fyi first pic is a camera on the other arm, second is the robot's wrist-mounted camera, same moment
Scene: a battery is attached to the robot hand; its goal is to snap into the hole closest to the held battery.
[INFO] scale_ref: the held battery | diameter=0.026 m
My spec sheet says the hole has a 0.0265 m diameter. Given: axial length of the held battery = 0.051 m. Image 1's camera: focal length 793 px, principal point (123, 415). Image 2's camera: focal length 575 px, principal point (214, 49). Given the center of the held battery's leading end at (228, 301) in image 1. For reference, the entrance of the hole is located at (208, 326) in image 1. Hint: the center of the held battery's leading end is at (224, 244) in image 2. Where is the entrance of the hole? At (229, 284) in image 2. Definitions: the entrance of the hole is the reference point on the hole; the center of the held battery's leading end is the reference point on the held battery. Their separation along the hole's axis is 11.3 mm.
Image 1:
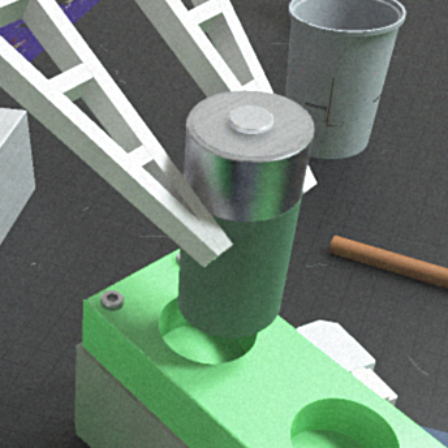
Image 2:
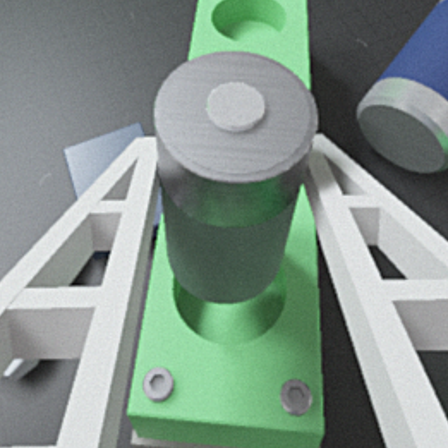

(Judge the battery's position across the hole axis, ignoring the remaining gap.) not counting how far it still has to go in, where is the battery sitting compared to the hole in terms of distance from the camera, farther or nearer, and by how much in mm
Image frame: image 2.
farther, 3.9 mm

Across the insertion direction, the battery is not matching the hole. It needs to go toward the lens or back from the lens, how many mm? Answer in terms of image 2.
Toward the lens, 3.9 mm.

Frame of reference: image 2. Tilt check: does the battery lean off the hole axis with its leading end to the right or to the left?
left

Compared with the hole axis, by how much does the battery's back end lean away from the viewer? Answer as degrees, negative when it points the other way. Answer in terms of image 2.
-3

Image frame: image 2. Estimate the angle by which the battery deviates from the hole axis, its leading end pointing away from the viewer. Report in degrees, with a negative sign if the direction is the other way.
+3

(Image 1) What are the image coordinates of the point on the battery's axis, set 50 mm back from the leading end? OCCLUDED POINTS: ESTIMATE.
(250, 122)

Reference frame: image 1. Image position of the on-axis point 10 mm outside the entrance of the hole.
(213, 299)

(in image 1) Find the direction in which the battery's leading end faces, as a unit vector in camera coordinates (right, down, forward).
[0.01, 0.62, 0.79]

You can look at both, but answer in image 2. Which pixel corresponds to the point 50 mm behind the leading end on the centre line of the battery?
(235, 108)

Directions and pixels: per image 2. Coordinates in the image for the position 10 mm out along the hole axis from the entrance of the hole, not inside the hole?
(229, 264)

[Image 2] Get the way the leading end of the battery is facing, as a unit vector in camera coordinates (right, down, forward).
[-0.02, 0.68, 0.73]

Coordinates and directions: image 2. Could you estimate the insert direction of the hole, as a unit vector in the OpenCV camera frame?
[0.02, 0.72, 0.69]

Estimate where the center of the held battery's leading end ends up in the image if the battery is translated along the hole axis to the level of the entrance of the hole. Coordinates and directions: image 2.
(225, 268)

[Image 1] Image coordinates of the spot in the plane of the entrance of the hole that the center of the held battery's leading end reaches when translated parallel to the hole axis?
(221, 332)
